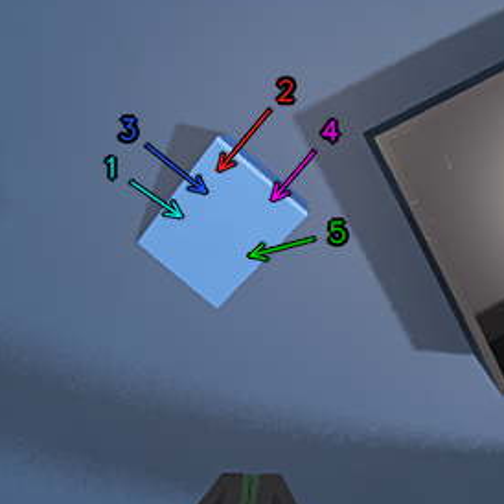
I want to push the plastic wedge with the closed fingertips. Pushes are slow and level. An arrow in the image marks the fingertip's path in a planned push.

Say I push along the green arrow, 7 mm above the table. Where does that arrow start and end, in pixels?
From (313, 239) to (250, 255)

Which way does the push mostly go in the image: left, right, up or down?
left

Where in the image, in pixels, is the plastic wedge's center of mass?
(231, 210)

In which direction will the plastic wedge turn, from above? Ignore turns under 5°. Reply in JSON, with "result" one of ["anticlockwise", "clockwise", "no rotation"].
{"result": "clockwise"}
